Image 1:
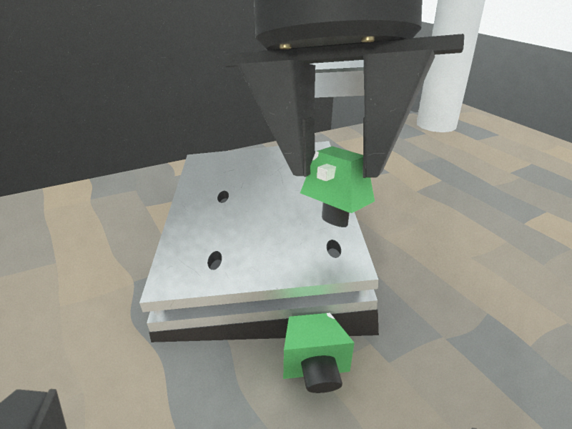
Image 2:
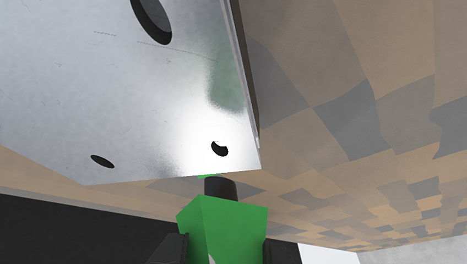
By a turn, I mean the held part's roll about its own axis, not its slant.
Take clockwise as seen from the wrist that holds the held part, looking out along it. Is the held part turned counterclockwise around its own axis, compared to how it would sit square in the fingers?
no
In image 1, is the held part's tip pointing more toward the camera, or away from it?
away
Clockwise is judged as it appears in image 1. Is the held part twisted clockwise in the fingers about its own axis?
yes
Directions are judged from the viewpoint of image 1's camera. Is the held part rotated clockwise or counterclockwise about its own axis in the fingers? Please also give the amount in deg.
24 deg clockwise
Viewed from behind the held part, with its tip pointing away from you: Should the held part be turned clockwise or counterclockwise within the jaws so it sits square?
counterclockwise
